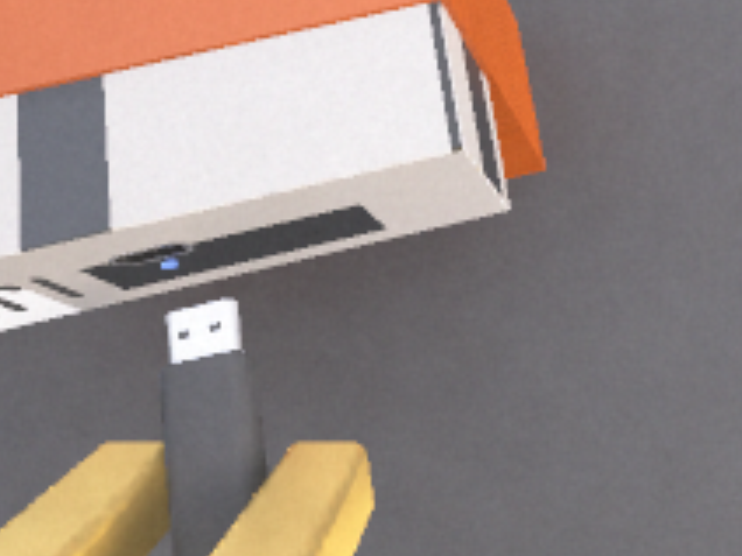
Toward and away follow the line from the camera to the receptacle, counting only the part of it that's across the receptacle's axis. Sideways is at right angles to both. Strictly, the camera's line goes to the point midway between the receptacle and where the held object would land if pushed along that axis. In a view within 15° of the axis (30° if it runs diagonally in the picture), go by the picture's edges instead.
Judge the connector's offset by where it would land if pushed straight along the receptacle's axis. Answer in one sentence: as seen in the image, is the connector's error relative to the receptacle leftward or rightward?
Its error is rightward.
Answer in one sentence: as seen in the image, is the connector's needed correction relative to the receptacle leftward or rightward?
Its needed correction is leftward.
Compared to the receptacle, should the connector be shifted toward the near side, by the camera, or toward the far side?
Toward the far side, 3.9 mm.
